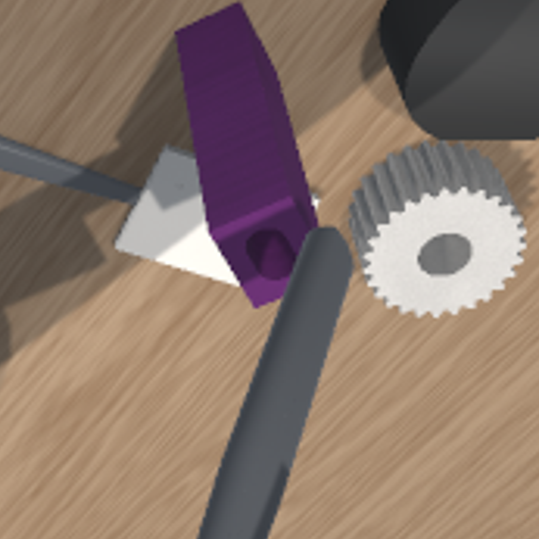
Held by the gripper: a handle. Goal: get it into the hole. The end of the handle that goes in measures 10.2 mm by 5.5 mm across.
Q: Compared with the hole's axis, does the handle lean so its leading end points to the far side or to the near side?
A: far side
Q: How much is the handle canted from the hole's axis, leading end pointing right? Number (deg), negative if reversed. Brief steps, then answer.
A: Leading end at [334, 240]
50 mm back along its center line: [264, 444]
If it were straight, that would be at [400, 469]
The difference has a component of 125.7 px left
At about 7.52 px/mm, that's 125.7 / 7.52 = 16.7 mm
Its tail end leans asin(16.7 / 50) = 20° that way, so its leading end points right
Answer: 20
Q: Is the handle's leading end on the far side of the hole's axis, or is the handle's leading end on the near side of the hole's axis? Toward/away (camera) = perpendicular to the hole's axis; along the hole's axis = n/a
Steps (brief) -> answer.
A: Leading end at [334, 240], hole at [271, 254]
Gap along the axis ≈ 9.8 mm
Pushed straight in, it lands at [324, 204]
Its miss has a component of 35.4 px to the near side
Scale that way ≈ 4.55 px/mm
Offset = 35.4 / 4.55 = 7.8 mm
Answer: near side
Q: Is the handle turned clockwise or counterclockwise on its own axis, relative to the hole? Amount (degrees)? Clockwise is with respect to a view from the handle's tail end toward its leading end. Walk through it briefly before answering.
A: Across its leading end, its midline runs from [324, 226] to [344, 254]
Matched to the hole, that would run from [327, 225] to [340, 255]
So it's rolled about 11° counterclockwise
Answer: 11 degrees counterclockwise
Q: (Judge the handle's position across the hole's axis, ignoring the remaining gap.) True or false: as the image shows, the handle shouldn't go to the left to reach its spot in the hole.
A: False
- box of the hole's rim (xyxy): [245, 228, 297, 280]
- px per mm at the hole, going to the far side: 4.4
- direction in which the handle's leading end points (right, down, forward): [0.28, -0.54, 0.79]
